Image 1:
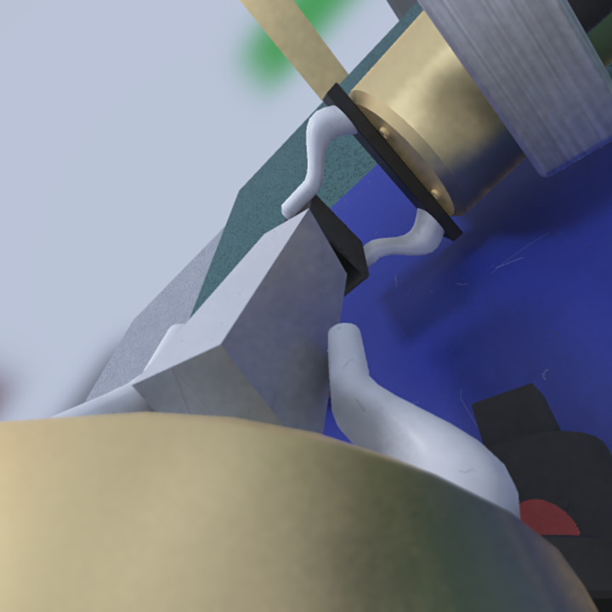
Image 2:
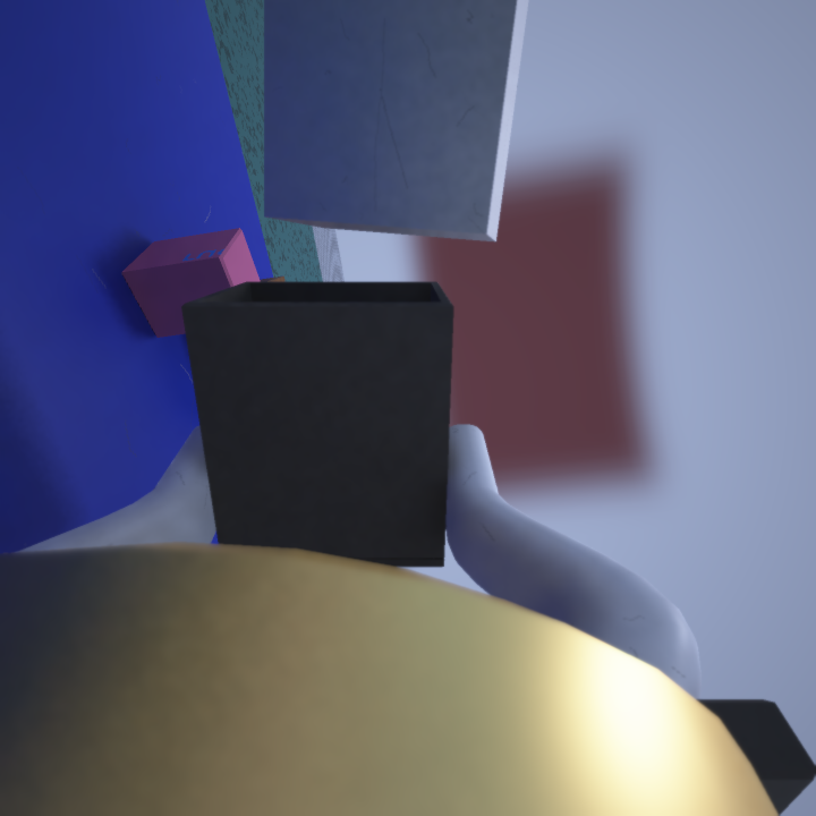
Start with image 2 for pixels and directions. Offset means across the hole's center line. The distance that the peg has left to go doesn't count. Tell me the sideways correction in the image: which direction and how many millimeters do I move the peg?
Left, 9.2 mm

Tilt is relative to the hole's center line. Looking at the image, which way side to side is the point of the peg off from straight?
Left

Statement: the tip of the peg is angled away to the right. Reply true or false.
false

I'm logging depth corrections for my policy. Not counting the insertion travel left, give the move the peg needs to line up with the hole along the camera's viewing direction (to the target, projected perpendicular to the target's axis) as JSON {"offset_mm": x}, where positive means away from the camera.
{"offset_mm": 5.3}

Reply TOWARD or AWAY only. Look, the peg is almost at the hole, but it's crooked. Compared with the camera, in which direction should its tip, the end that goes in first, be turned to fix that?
AWAY

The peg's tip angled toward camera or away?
toward
